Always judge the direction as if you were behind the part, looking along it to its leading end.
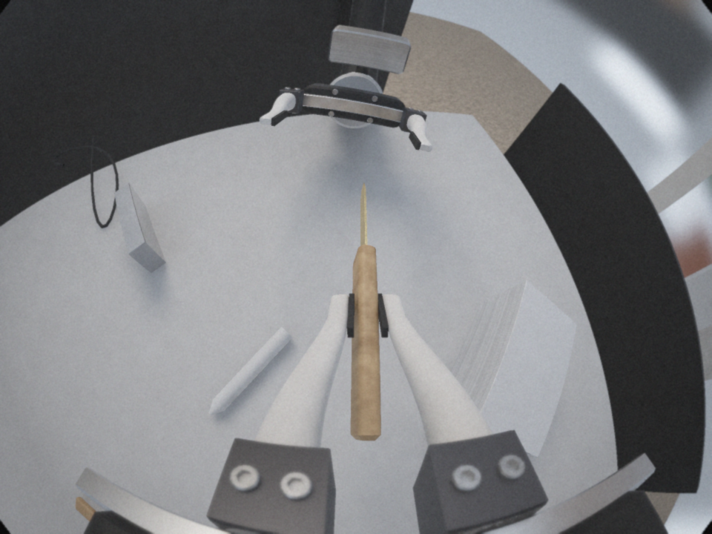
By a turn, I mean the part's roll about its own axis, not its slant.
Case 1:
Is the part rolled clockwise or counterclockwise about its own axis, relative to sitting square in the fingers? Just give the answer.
clockwise
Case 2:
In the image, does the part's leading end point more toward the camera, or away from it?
away
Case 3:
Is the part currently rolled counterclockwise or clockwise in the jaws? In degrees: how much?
clockwise, 10.9°
